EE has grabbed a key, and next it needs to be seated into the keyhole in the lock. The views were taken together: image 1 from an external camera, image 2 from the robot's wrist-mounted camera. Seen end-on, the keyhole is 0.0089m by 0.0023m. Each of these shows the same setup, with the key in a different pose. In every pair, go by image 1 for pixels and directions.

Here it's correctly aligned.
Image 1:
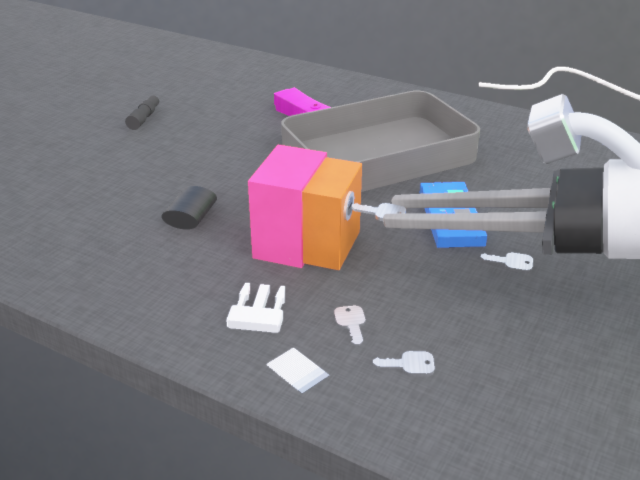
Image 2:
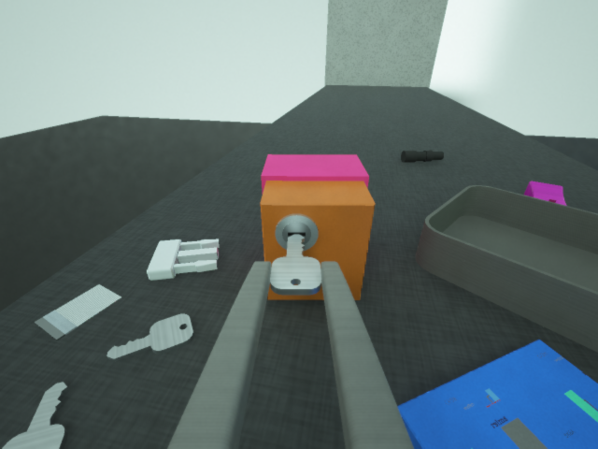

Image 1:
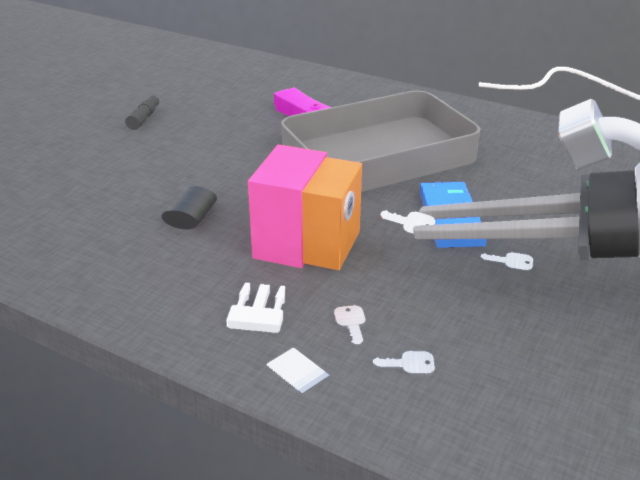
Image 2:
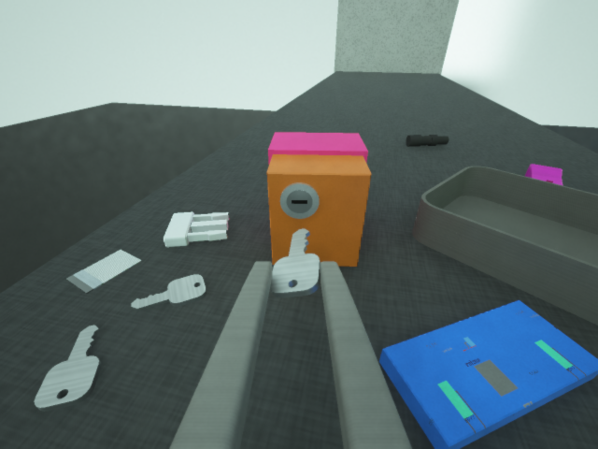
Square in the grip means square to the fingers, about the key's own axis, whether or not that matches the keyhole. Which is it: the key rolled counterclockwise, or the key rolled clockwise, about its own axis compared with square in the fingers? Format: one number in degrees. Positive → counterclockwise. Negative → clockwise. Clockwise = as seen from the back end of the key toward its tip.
17
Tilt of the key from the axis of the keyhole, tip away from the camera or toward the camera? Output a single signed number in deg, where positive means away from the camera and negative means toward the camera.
1
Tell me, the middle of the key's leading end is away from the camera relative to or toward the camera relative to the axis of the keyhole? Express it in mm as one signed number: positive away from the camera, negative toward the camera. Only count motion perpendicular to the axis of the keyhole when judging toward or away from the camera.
3.7
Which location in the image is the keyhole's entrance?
(350, 205)
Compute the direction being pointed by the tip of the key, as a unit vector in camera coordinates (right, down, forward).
[-0.92, -0.29, 0.27]
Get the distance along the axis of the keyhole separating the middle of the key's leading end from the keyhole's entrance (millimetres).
23.6 mm

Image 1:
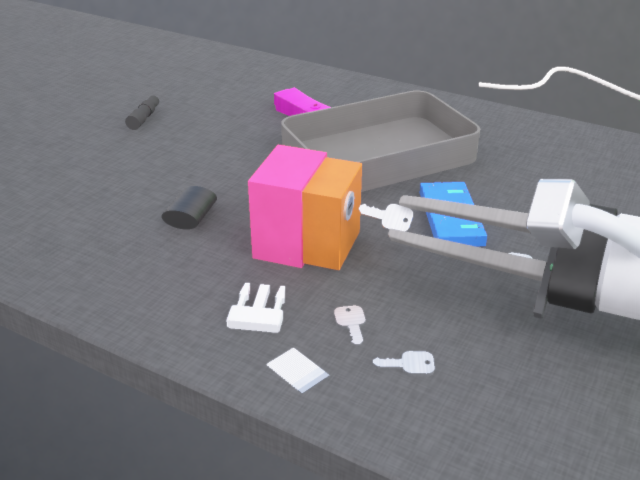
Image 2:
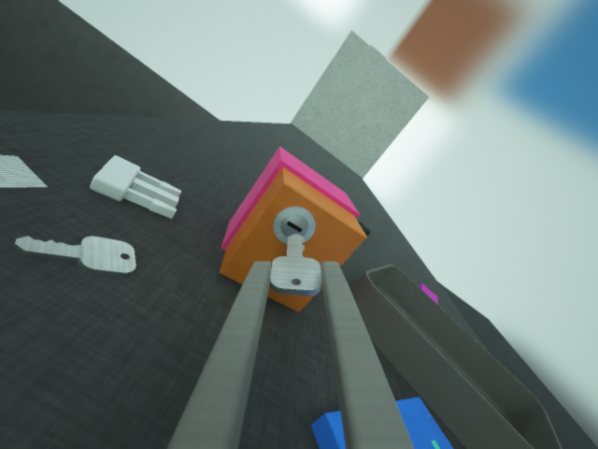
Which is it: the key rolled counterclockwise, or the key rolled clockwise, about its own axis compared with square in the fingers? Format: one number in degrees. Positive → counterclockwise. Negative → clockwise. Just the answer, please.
-5
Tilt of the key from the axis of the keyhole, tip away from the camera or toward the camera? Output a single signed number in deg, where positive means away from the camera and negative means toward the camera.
-3
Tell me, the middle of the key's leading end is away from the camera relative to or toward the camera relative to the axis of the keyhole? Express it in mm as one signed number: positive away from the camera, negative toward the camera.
1.9
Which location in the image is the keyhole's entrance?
(350, 205)
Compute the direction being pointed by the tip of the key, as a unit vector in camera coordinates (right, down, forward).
[-0.94, -0.28, 0.21]
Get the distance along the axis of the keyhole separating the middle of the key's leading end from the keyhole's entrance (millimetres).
7.0 mm

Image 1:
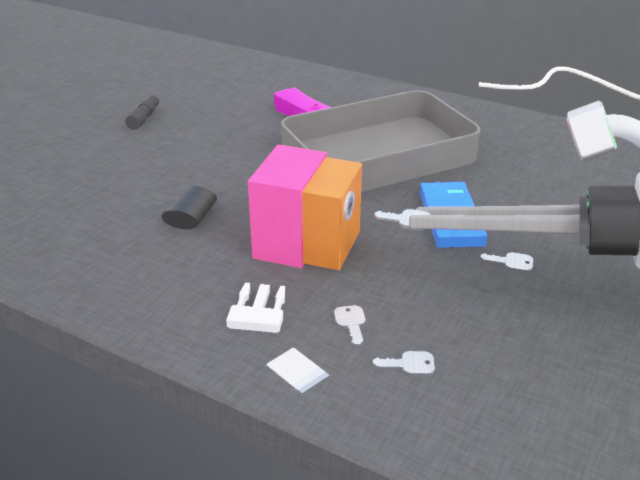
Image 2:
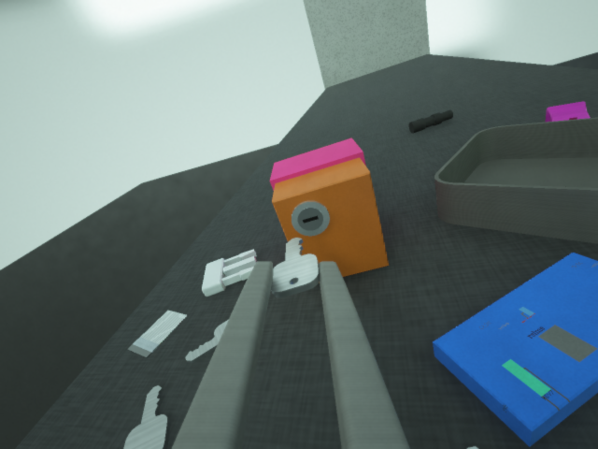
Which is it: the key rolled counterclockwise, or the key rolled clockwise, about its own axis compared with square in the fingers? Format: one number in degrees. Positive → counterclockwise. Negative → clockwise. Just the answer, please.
20
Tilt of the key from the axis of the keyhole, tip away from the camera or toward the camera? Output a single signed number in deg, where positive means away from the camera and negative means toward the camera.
0
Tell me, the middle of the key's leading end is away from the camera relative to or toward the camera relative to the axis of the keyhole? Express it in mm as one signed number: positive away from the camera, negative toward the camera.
-8.2
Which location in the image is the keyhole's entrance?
(350, 205)
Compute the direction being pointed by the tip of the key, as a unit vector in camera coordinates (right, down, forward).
[-0.95, -0.14, 0.26]
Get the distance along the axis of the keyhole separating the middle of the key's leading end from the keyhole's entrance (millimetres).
21.4 mm
